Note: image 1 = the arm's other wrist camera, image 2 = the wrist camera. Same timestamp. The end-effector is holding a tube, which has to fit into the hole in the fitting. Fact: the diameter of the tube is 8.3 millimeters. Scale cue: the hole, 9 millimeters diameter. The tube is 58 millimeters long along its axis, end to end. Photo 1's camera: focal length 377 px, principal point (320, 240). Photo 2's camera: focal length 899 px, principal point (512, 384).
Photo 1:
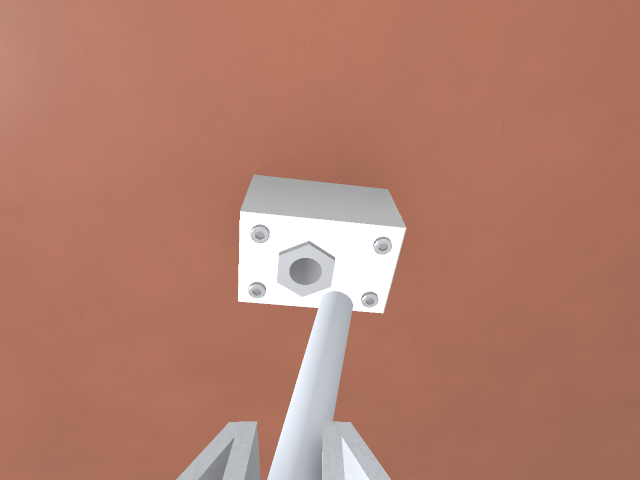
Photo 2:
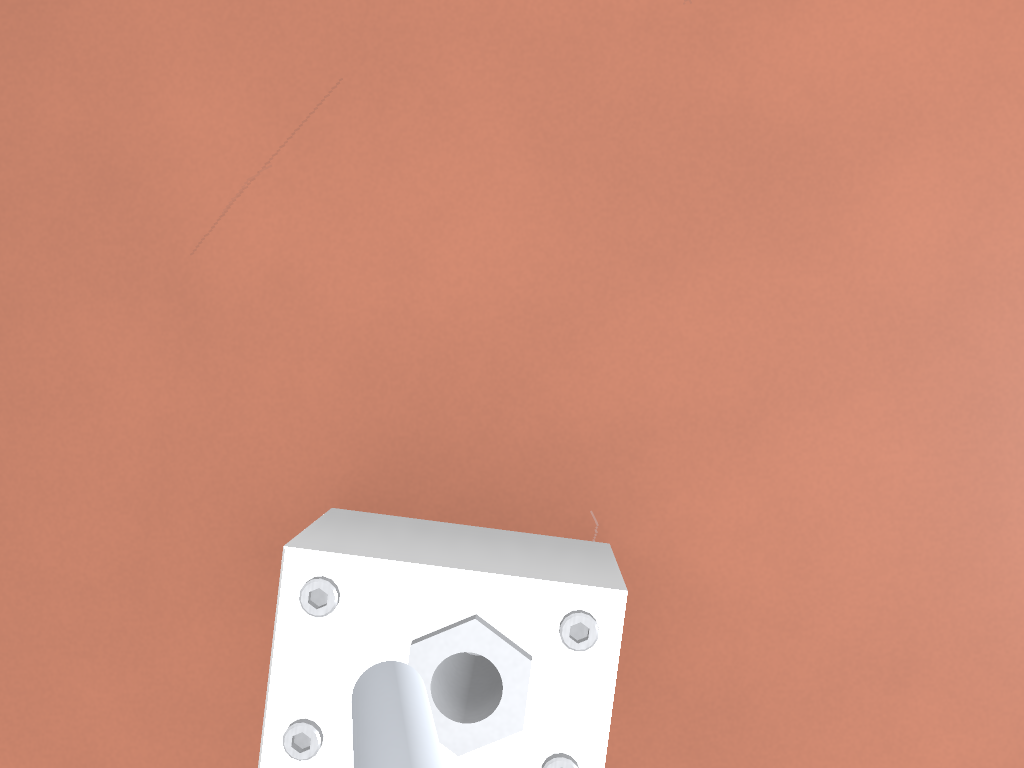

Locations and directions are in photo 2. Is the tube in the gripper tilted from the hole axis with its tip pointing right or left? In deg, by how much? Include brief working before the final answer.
Tip at (389, 697)
10 mm back along its center line: (394, 735)
If it were straight, that would be at (373, 735)
The difference has a component of 20.1 px right
At about 9.89 px/mm, that's 20.1 / 9.89 = 2.0 mm
Its back end leans asin(2.0 / 10) = 12° that way, so its tip points left
Answer: left, 12°
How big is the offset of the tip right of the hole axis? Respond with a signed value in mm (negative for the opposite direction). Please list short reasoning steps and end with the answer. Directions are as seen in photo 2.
Tip at (389, 697), hole at (466, 687)
Gap along the axis ≈ 10.6 mm
Pushed straight in, it lands at (403, 664)
Its miss has a component of 67.8 px left
Scale that way ≈ 8.08 px/mm
Offset = 67.8 / 8.08 = 8.4 mm
Answer: -8.4
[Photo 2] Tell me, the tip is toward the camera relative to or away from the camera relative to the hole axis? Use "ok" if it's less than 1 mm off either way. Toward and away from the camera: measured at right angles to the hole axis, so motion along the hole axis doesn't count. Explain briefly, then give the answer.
Photo 2: tip at (389, 697), hole at (466, 687)
Photo 1: tip at (336, 304), hole at (305, 271)
Let g be the gap along the axis, d the offset away from photo 2's camera, and s the offset to the right in photo 2
s ≈ -8.4 mm
In photo 2 it looks 2.6 mm out along the axis: 0.36 g + 0.93 d + 0.09 s = 2.6
In photo 1 it looks 8.2 mm out along the axis: 0.56 g - 0.8 d - 0.21 s = 8.2
Solving: g = 10.7 mm, d = -0.5 mm
Answer: ok
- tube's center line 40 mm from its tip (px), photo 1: (299, 459)
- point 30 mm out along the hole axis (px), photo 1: (304, 354)
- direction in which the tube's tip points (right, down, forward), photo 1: [0.19, -0.48, 0.86]
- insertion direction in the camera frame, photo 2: [0.02, -0.04, 1.00]
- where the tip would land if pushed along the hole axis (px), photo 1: (334, 279)
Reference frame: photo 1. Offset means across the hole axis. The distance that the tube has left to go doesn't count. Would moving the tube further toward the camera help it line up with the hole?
Yes
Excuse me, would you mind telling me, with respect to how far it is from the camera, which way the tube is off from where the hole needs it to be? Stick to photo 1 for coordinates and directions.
Too far from the camera
